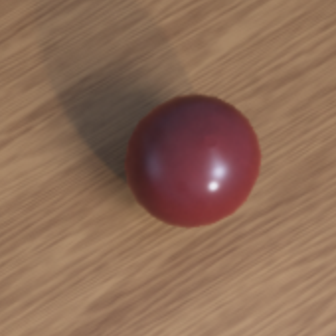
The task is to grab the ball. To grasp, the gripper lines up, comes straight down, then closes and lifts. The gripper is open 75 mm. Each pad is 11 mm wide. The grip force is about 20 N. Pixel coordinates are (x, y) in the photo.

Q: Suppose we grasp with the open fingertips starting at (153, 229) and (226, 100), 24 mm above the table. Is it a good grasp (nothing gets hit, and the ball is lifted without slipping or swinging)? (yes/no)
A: yes
